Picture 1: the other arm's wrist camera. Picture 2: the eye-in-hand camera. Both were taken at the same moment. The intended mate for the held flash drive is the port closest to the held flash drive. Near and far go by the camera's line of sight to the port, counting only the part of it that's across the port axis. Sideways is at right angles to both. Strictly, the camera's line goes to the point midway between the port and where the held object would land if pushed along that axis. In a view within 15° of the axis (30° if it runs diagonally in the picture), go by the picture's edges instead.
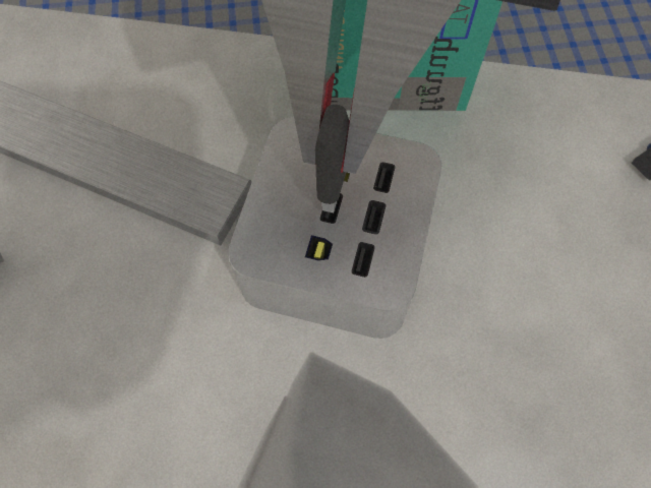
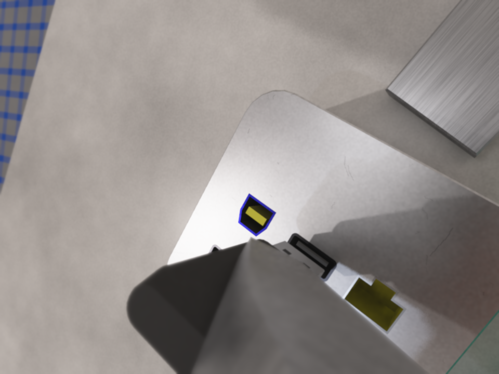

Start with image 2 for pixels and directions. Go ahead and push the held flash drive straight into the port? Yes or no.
Yes. It's lined up and straight, so slide it straight in.
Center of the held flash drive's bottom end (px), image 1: x=331, y=198
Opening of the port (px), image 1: x=331, y=207
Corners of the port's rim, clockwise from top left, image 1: x=329, y=192, x=341, y=195, x=333, y=222, x=321, y=219
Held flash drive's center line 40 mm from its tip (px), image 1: x=332, y=139
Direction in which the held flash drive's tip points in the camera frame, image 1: [0.01, 0.41, 0.91]
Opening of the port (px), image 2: x=309, y=256
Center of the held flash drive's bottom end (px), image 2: x=299, y=262
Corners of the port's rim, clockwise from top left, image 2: x=294, y=234, x=335, y=263, x=324, y=279, x=285, y=250
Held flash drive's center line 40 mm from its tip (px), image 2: x=206, y=311
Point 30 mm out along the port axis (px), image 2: x=258, y=284
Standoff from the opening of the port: 7.2 mm
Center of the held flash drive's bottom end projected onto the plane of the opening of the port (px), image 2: x=309, y=257
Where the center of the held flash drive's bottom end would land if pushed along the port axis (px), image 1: x=331, y=207
